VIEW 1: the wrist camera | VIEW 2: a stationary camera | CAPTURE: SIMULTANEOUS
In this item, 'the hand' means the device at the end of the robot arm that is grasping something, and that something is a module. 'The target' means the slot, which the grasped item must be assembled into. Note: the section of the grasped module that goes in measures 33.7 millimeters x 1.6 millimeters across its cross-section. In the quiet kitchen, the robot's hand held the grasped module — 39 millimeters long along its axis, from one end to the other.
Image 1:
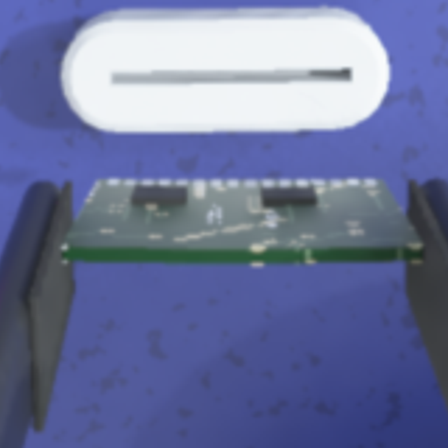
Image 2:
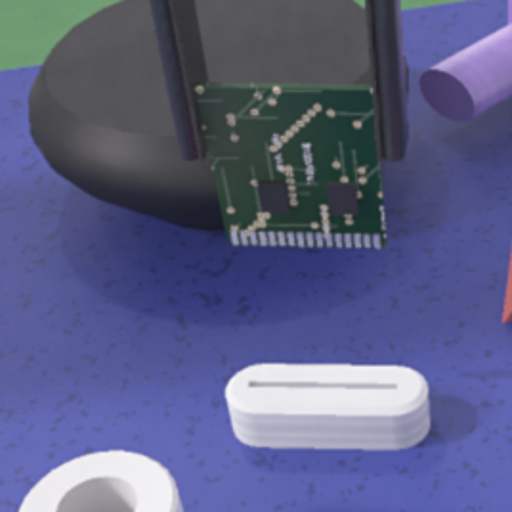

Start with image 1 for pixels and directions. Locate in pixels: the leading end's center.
[240, 186]

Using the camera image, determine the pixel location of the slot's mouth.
[231, 77]

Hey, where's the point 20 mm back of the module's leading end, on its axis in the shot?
[241, 217]

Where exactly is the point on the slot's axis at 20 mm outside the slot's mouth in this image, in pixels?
[233, 106]

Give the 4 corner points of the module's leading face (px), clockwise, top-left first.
[98, 179], [382, 178], [382, 192], [98, 192]

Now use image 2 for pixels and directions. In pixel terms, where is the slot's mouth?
[322, 385]

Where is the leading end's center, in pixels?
[307, 244]

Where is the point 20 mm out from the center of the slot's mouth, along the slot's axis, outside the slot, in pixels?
[312, 317]

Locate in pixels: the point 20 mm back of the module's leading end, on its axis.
[296, 169]

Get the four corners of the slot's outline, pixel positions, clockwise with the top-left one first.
[248, 380], [397, 383], [396, 389], [247, 387]

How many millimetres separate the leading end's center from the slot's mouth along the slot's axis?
33.9 mm

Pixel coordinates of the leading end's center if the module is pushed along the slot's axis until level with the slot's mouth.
[323, 364]

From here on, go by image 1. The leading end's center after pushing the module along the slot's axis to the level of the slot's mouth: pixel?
[235, 125]

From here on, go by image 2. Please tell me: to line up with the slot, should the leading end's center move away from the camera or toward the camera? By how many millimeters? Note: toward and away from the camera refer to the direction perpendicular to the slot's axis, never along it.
toward, 6.9 mm

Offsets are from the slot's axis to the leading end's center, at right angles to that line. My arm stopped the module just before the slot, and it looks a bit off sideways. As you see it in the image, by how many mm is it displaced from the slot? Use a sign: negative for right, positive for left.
-1.0 mm

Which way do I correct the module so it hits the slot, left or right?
left

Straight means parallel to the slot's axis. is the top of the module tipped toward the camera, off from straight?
yes

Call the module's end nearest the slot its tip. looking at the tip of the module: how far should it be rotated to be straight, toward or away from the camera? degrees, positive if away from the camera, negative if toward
-5.4°

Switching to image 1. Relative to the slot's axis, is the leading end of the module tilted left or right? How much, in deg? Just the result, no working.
right, 0.8°
